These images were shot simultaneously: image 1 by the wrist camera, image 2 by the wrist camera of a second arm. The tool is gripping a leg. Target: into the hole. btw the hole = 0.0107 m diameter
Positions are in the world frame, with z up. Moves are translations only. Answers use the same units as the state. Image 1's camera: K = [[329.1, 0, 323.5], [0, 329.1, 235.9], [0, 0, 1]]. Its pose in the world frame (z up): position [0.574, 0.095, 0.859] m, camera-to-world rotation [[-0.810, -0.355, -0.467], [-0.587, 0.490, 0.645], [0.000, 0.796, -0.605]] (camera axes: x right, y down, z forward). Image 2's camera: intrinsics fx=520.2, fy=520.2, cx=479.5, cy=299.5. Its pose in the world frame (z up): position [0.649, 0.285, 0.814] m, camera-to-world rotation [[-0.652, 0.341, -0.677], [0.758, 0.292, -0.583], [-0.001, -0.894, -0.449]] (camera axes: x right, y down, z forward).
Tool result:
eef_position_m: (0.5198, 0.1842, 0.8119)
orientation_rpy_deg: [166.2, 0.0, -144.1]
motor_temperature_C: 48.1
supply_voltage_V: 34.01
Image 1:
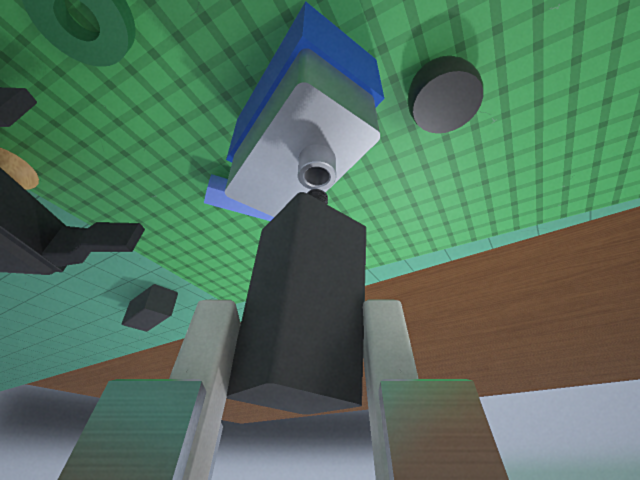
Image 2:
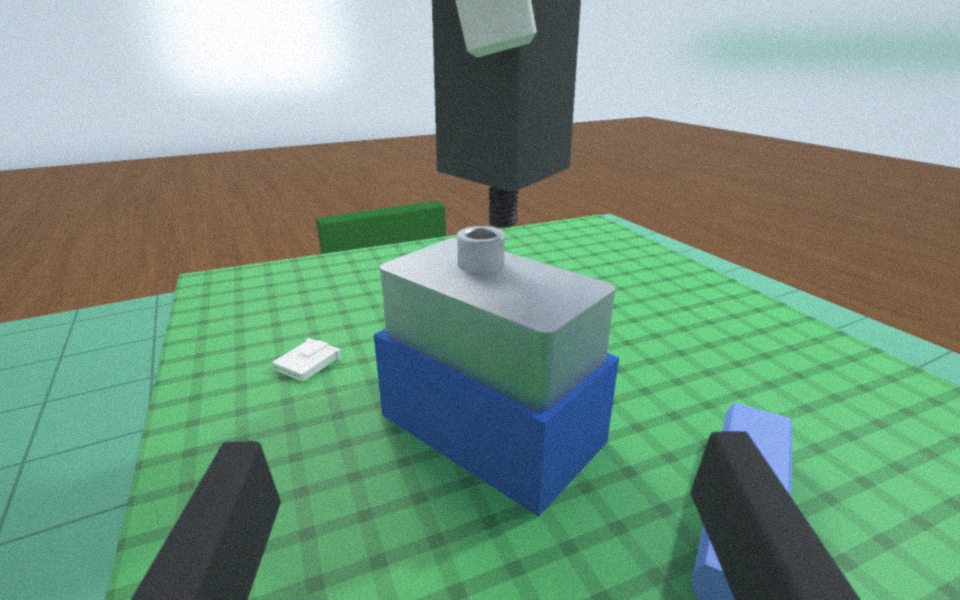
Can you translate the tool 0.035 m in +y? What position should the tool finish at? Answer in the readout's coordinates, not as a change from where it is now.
(0.5198, 0.2192, 0.8119)
